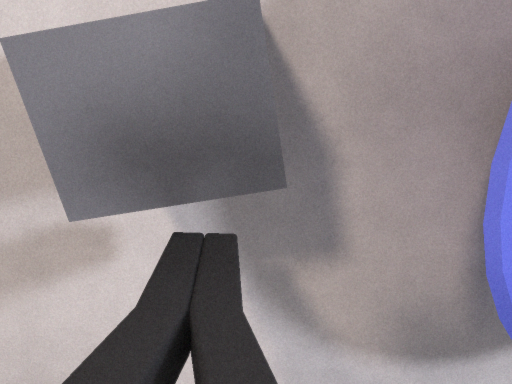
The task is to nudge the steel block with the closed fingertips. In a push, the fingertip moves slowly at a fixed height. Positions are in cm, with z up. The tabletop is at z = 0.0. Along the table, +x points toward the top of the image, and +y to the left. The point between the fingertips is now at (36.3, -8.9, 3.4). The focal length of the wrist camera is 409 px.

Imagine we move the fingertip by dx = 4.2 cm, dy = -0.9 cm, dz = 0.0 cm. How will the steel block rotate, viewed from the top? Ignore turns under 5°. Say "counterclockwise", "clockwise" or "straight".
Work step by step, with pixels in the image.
The push goes from (204, 254) to (237, 88).
In the image, it goes mostly up.
The center of mass is at (175, 96). Projected to the push's height, it's at (167, 104).
The push's line passes right of the center of mass.
Pushing up, right of the center of mass, turns it counterclockwise.
Answer: counterclockwise

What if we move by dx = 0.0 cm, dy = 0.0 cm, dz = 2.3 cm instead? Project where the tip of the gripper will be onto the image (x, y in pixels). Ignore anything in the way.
(193, 314)

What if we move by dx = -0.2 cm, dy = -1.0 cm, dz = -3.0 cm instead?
(246, 211)

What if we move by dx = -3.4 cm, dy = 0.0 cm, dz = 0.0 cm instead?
(210, 355)

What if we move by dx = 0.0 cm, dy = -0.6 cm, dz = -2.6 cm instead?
(233, 211)

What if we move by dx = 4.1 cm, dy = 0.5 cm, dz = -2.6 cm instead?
(189, 80)
